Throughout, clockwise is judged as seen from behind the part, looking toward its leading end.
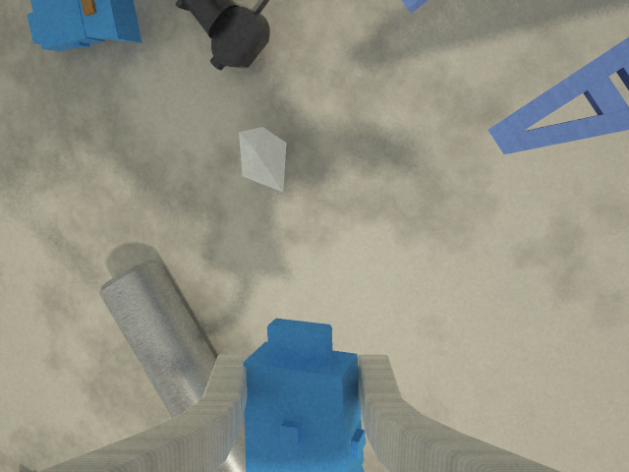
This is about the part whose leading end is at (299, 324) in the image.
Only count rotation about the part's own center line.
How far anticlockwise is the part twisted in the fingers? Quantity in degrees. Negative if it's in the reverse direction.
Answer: 22

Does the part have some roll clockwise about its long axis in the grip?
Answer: no
